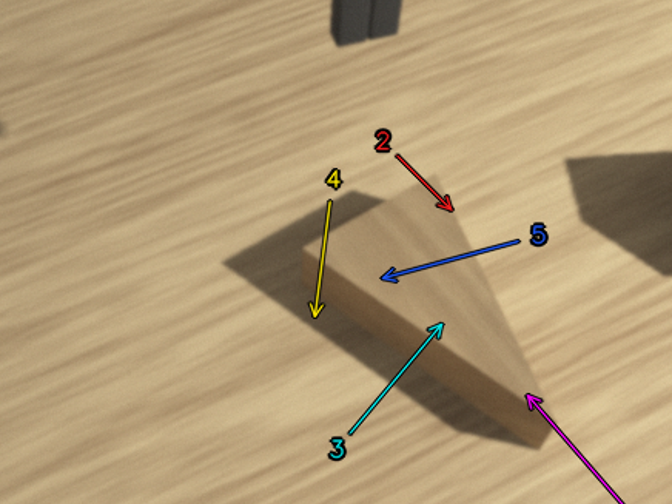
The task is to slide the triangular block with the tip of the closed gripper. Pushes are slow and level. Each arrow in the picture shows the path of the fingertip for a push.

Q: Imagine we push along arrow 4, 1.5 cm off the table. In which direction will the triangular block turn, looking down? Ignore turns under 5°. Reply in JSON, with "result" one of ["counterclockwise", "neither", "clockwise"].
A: {"result": "counterclockwise"}
